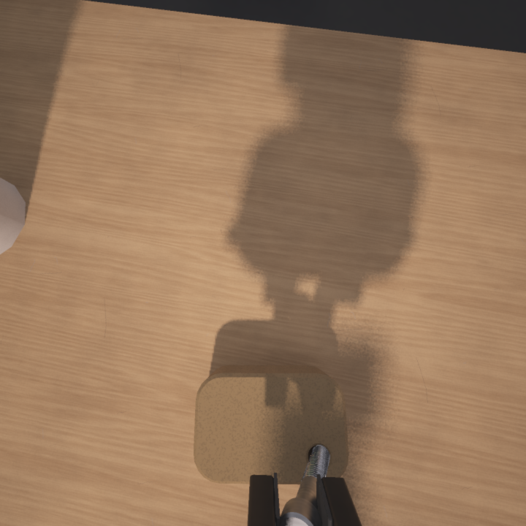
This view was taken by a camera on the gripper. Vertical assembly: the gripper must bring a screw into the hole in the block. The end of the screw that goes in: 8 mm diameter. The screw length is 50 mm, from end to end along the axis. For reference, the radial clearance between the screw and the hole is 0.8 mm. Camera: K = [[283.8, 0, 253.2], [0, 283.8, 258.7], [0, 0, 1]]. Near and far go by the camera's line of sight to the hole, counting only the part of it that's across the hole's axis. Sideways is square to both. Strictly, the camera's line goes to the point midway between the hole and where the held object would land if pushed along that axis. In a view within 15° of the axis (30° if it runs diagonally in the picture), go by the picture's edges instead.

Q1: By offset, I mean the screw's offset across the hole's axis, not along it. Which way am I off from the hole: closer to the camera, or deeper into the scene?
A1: Closer to the camera.
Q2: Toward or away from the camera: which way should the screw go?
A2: Away from the camera
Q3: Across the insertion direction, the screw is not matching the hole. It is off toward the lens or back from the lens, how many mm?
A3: Toward the lens, 2 mm.
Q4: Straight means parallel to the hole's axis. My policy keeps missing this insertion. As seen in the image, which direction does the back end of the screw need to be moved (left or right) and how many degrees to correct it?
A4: Right, 19 degrees
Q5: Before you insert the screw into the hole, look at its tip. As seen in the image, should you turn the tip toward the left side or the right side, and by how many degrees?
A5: The left side, 19 degrees
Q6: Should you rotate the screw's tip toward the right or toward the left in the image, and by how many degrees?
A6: Toward the left, 19°
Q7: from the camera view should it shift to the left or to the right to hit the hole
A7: to the left
